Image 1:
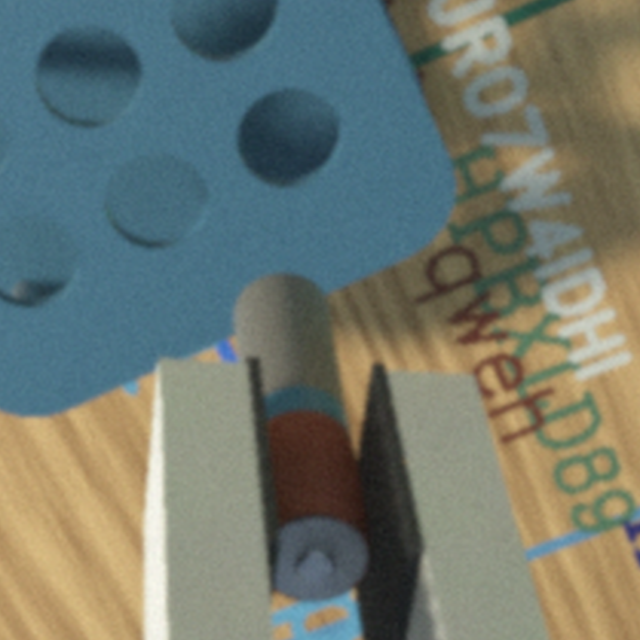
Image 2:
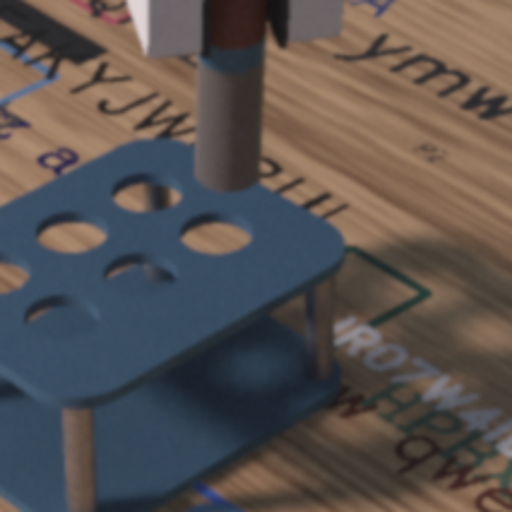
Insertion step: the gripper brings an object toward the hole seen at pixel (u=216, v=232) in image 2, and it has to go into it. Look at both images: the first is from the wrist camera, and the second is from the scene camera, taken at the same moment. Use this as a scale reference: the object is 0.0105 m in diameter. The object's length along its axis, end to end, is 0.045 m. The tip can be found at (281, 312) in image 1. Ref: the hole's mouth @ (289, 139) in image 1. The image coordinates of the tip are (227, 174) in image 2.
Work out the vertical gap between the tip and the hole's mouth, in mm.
19.8

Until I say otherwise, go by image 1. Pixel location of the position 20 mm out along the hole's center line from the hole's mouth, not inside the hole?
(303, 207)

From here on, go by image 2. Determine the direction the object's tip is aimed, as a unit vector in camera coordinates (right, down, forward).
[0.03, 0.73, 0.68]

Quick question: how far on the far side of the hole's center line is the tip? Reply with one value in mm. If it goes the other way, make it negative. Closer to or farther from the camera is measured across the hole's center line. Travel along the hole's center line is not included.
-12.6

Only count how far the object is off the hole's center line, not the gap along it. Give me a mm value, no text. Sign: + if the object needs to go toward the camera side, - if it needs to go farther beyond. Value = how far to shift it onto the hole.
-12.6

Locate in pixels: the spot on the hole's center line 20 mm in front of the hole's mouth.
(216, 130)

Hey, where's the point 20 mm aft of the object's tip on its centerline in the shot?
(230, 69)

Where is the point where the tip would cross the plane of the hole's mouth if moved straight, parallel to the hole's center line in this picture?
(227, 276)

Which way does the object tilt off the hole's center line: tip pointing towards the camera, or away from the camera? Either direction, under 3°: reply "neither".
Away

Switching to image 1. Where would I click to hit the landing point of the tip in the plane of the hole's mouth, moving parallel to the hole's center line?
(270, 239)

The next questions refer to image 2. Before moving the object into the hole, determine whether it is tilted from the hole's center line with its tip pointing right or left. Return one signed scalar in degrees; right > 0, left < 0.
-1

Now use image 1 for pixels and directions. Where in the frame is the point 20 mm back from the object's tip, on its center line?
(295, 413)
